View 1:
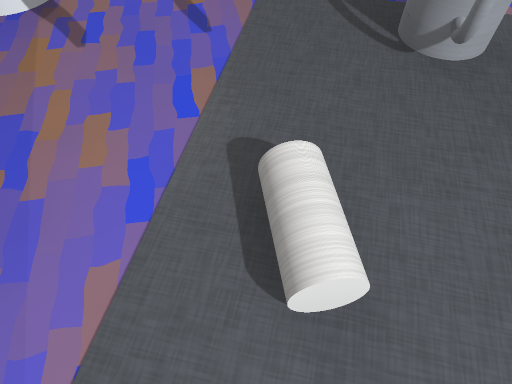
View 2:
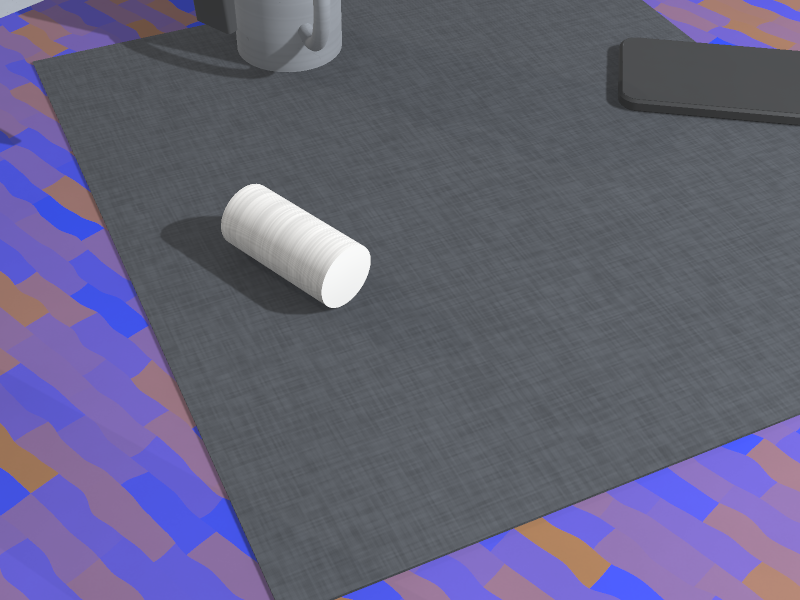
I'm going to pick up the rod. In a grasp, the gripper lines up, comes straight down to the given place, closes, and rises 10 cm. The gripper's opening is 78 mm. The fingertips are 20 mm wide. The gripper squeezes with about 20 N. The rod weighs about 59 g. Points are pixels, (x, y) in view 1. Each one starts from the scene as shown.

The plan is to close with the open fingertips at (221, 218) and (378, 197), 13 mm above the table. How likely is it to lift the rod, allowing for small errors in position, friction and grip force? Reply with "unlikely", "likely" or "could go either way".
likely

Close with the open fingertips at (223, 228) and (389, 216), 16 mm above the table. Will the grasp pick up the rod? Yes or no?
Yes

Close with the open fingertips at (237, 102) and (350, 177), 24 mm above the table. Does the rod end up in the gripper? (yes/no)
no

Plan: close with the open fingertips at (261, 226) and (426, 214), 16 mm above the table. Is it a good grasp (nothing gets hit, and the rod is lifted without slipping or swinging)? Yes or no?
Yes

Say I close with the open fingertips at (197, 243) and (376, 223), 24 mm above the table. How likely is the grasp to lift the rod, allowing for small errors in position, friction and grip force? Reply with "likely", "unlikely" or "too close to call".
too close to call

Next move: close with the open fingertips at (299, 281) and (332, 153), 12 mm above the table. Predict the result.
A finger hits the rod on the way in.

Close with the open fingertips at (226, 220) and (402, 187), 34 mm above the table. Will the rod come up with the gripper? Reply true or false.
false

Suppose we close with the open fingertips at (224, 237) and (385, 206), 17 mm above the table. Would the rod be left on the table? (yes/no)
no

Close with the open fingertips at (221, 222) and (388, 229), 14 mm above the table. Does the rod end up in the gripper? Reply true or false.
true

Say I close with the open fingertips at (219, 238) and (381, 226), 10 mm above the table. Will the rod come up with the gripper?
Yes.
